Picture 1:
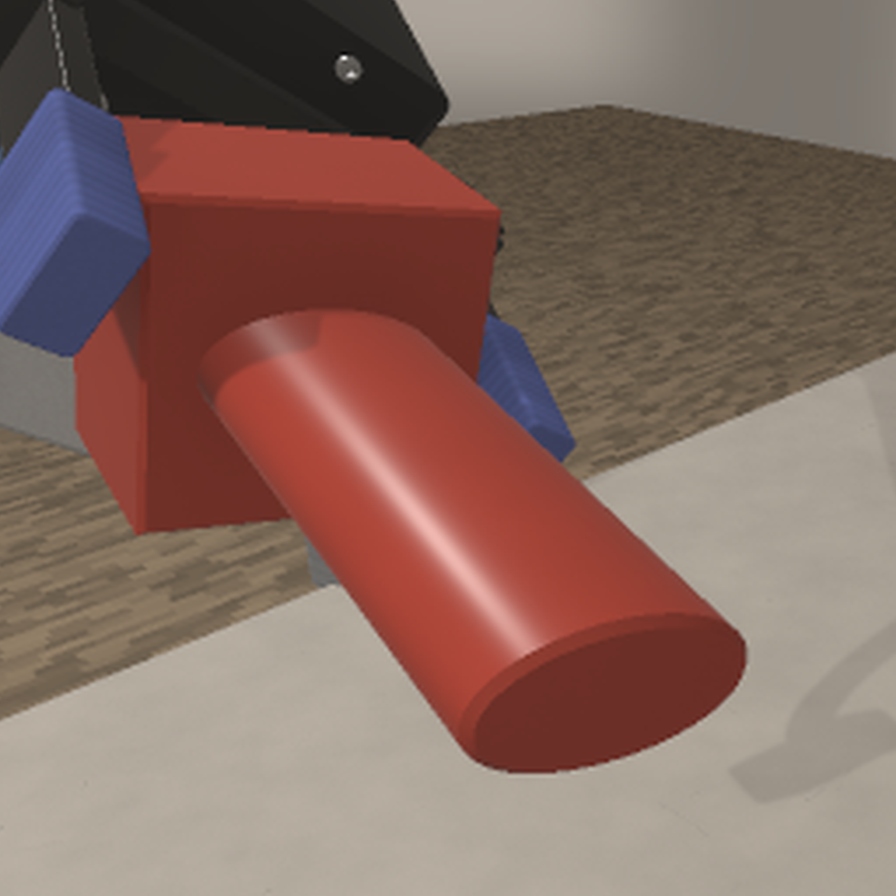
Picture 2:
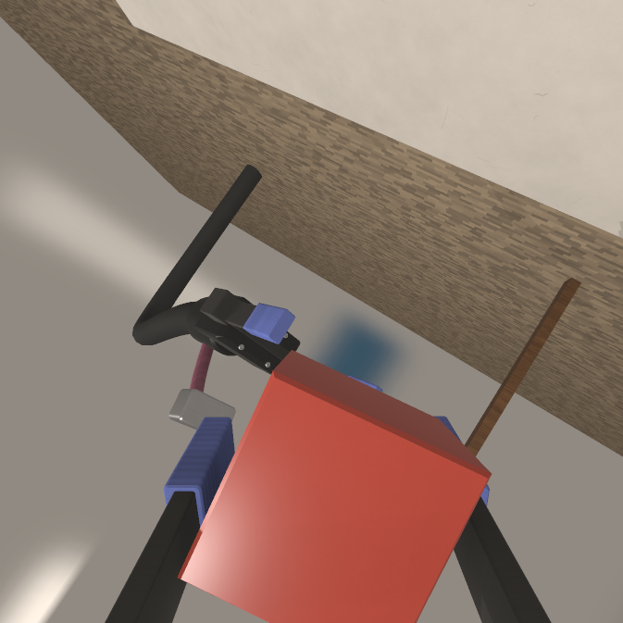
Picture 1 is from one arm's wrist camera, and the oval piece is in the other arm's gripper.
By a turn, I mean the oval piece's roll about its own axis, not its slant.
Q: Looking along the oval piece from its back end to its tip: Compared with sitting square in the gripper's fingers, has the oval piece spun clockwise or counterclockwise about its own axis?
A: clockwise

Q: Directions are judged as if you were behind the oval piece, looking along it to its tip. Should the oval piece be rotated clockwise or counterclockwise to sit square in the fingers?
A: counterclockwise
